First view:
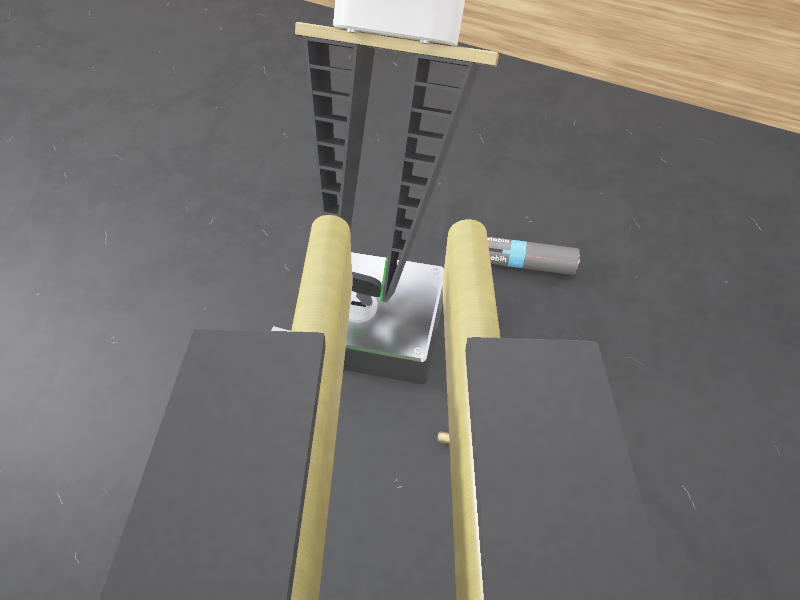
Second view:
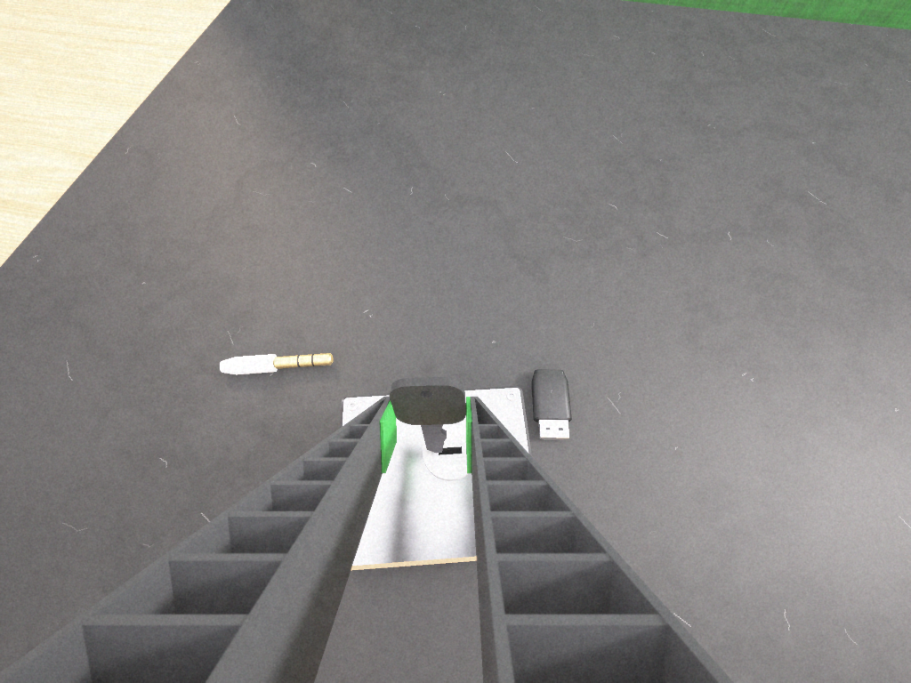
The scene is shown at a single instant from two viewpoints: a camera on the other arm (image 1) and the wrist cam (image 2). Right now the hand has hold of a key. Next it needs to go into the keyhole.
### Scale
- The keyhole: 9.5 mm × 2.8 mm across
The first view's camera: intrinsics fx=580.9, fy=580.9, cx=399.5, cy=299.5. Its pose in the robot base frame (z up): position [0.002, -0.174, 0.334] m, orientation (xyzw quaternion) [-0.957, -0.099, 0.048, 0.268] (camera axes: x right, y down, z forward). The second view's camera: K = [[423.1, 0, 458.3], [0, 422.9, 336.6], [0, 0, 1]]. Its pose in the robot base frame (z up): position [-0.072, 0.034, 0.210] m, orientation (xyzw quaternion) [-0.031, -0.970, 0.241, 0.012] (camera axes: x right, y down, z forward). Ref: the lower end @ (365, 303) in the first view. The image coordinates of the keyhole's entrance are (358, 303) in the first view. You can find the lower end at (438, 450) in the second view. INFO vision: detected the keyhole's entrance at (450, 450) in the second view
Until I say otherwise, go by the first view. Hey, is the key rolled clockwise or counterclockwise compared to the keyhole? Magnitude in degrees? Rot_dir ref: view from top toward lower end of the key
clockwise, 4°

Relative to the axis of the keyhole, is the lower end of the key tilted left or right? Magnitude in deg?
right, 3°

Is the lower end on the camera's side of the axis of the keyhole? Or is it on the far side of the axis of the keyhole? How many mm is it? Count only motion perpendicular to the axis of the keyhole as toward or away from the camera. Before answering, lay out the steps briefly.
The first view: lower end at (365, 303), keyhole at (358, 303)
The second view: lower end at (438, 450), keyhole at (450, 450)
Let g be the gap along the axis, d the offset away from the first view's camera, and s the offset to the right in the first view
s ≈ 4.1 mm
In the first view it looks -0.6 mm out along the axis: 0.53 g + 0.85 d - 0.01 s = -0.6
In the second view it looks 0.5 mm out along the axis: 0.22 g - 0.89 d - 0.4 s = 0.5
Solving: g = 2.0 mm, d = -1.9 mm
=> camera's side, 1.9 mm

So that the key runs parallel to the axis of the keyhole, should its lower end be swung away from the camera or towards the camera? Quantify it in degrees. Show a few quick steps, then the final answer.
Lower end at (365, 303)
30 mm back along its center line: (360, 286)
If it were straight, that would be at (360, 275)
The difference has a component of 10.4 px towards the camera
At about 1.51 px/mm, that's 10.4 / 1.51 = 6.9 mm
Its top leans asin(6.9 / 30) = 13° that way, so its lower end points away from the camera
=> towards, 13°

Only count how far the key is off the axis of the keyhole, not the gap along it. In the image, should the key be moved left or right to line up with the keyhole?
Left

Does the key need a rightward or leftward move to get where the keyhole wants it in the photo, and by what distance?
Leftward, 4.1 mm
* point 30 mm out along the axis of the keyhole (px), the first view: (353, 276)
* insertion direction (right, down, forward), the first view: [0.04, 0.52, 0.85]
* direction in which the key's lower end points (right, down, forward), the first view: [0.04, 0.31, 0.95]
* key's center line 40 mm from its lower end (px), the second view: (427, 395)
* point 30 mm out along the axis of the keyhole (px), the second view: (449, 430)
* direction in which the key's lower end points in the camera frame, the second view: [0.06, 0.65, 0.75]
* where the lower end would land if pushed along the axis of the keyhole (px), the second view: (438, 451)
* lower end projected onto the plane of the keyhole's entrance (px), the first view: (365, 305)

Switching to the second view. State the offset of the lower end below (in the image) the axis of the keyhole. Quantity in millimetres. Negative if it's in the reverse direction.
0.2

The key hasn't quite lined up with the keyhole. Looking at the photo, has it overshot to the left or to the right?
It has overshot to the left.

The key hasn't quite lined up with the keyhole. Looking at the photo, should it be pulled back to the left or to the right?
It should be pulled back to the right.
